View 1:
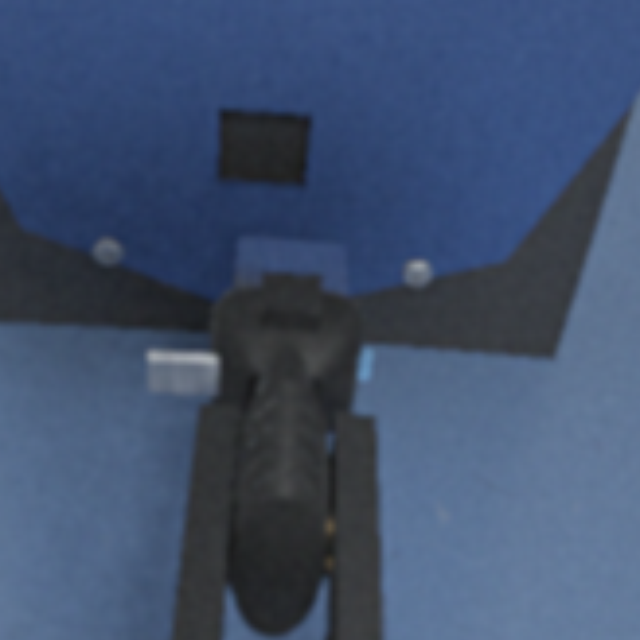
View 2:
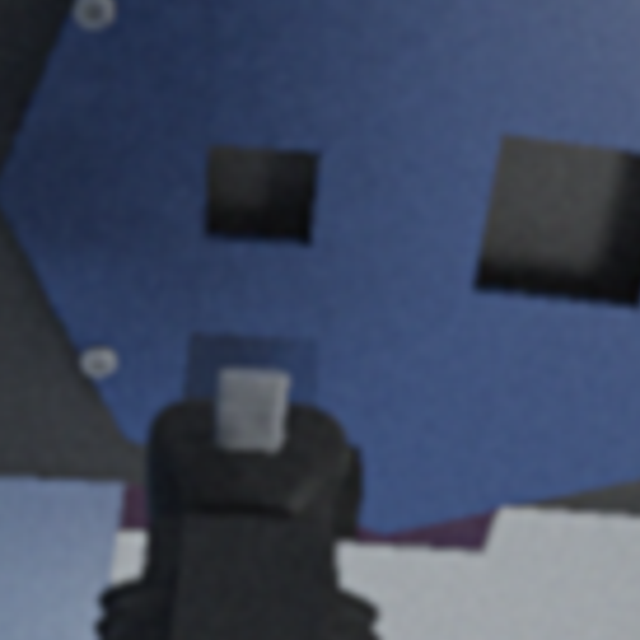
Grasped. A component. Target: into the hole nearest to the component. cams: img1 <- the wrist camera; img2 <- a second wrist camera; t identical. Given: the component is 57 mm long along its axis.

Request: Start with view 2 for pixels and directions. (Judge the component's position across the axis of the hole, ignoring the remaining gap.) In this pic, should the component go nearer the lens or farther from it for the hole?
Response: Nearer
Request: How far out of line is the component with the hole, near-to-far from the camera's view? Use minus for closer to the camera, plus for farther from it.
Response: +6 mm
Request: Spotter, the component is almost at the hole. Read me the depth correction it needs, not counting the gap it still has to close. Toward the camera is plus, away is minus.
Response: +6 mm
